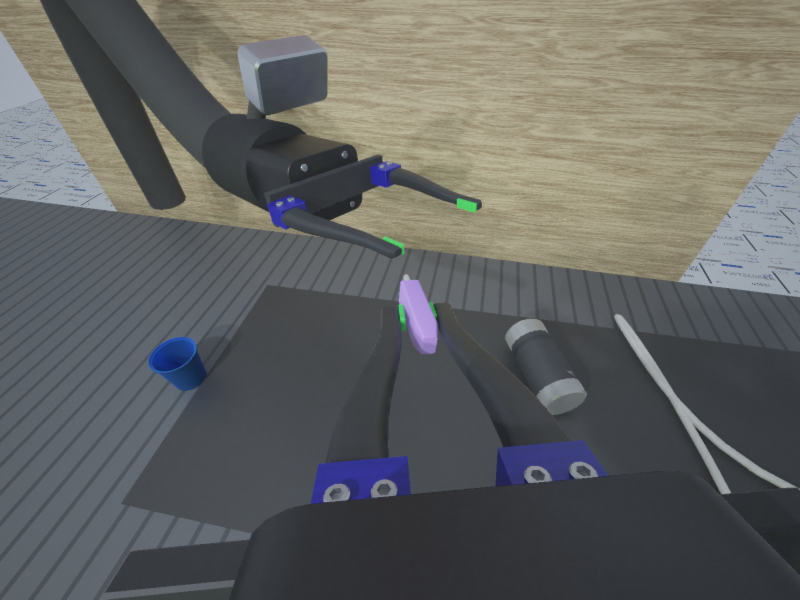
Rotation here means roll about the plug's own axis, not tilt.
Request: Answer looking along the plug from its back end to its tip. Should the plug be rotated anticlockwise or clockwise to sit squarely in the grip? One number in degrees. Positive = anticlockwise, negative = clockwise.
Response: +6

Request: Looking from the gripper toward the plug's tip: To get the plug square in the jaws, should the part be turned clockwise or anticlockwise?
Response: anticlockwise

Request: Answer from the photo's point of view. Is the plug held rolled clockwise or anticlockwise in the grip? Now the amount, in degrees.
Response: 6° clockwise
